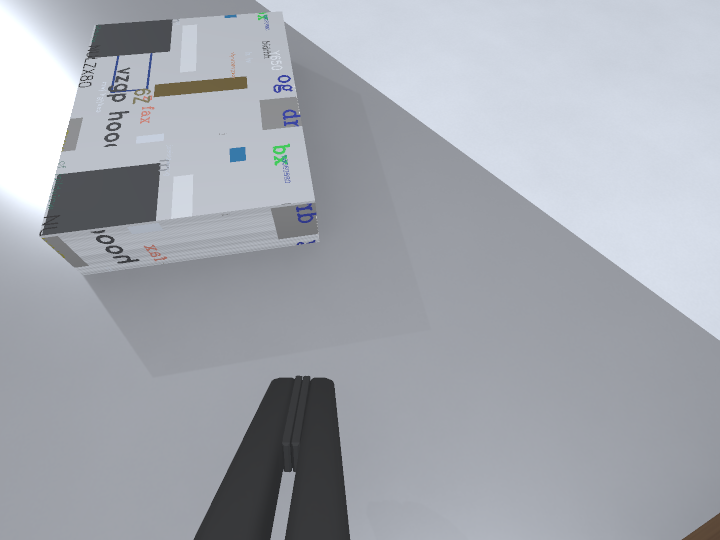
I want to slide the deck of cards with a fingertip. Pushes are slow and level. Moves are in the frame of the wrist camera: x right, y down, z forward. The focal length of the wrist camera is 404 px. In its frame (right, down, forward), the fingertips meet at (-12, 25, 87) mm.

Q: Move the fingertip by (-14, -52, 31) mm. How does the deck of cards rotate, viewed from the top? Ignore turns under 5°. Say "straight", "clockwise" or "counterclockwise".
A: counterclockwise

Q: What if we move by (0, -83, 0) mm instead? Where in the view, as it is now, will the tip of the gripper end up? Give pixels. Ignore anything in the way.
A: (303, 4)

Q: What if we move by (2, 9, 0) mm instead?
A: (313, 428)

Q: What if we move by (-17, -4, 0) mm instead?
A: (223, 367)

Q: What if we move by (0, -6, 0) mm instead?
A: (303, 361)

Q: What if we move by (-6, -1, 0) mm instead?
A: (274, 384)
